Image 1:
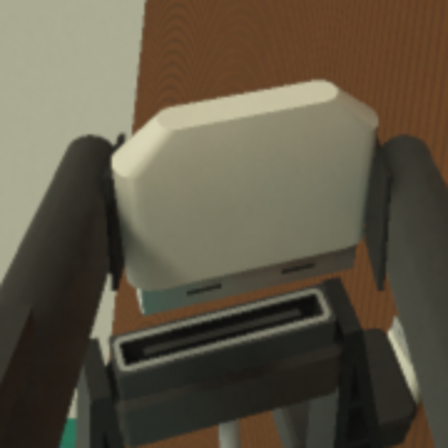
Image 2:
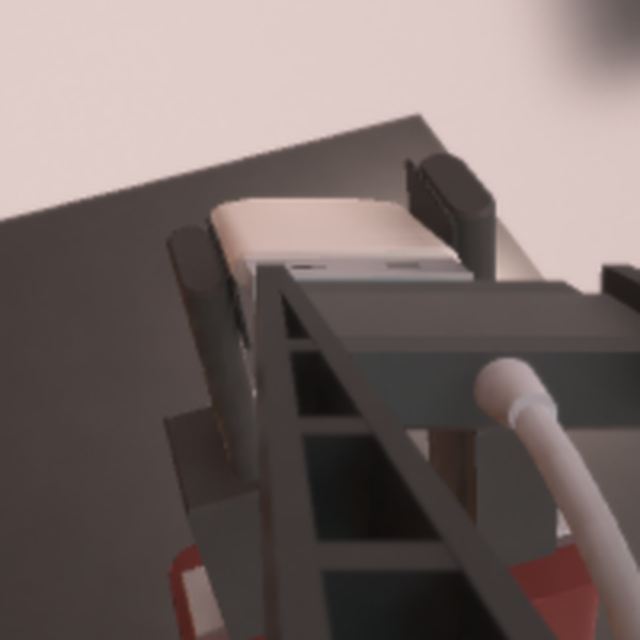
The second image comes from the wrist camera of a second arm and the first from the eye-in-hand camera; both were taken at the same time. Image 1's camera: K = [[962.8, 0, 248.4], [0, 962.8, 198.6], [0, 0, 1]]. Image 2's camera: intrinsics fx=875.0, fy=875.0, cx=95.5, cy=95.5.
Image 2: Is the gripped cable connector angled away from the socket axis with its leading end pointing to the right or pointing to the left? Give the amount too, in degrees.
2° right
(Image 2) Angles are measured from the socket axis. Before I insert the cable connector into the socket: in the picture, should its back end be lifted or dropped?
Dropped
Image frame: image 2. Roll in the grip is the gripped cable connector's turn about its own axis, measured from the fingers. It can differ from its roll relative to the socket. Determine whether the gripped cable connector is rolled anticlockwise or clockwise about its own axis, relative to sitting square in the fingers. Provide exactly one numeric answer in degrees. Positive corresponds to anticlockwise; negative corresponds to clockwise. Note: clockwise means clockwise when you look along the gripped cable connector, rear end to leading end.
17
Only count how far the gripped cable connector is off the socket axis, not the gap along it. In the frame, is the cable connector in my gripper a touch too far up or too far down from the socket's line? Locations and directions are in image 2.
down
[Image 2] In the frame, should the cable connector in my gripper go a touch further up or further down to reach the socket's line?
up
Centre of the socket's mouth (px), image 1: (222, 328)
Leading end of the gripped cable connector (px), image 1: (247, 282)
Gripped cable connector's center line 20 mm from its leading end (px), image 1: (248, 191)
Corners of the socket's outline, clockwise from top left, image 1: (118, 342), (315, 292), (325, 315), (124, 366)
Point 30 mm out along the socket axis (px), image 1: (215, 217)
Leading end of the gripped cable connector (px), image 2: (362, 287)
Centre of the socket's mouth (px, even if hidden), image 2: (424, 308)
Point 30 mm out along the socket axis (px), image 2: (359, 244)
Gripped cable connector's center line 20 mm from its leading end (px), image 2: (323, 239)
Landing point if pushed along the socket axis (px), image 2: (395, 324)
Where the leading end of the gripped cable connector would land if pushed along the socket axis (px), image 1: (248, 333)
